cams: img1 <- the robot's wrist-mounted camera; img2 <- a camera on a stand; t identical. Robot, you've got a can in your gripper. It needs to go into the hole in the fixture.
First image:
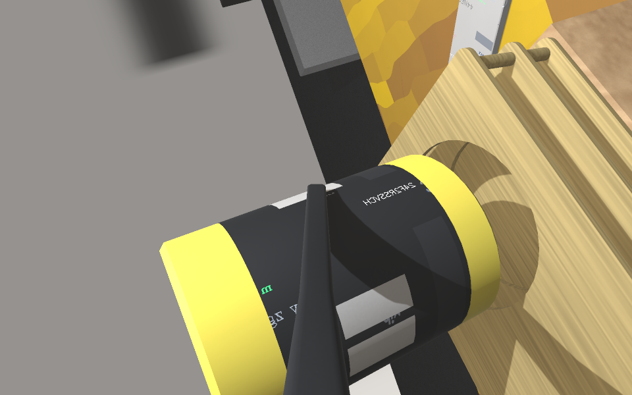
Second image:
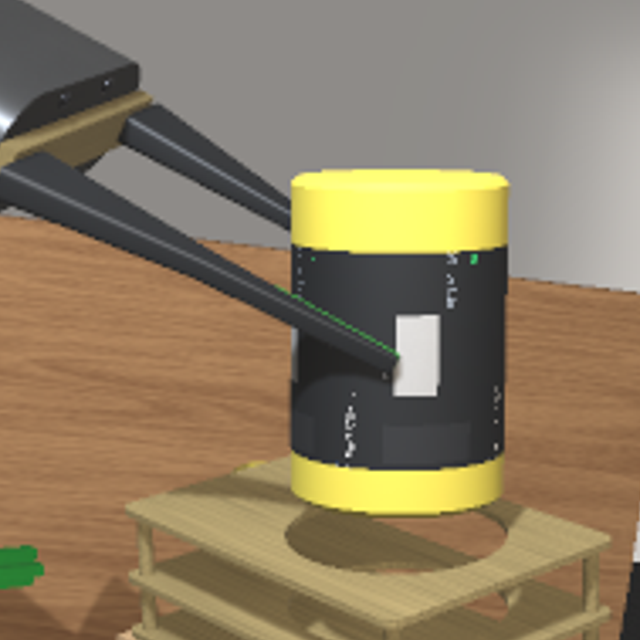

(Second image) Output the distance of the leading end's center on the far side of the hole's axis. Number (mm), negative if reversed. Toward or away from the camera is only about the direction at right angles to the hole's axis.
0

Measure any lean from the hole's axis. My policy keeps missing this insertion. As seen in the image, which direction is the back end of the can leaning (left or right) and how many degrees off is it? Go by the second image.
Right, 2 degrees

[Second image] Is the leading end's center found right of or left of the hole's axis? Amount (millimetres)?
0 mm

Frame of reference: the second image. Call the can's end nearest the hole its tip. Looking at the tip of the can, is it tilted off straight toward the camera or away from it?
Toward
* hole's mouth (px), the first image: (462, 225)
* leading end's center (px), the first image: (438, 233)
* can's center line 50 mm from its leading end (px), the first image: (322, 284)
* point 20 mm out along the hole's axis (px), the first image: (422, 239)
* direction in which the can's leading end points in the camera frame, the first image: [0.88, -0.32, 0.35]
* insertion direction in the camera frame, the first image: [0.88, -0.22, 0.41]
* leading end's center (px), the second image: (396, 494)
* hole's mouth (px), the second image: (395, 532)
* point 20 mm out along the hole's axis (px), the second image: (394, 469)
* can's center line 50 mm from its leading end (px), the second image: (398, 329)
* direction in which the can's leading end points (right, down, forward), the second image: [0.00, 0.99, 0.15]
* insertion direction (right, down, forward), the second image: [0.04, 0.97, 0.25]
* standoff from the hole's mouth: 12 mm
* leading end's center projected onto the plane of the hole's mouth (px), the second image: (397, 532)
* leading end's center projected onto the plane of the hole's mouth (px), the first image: (462, 225)
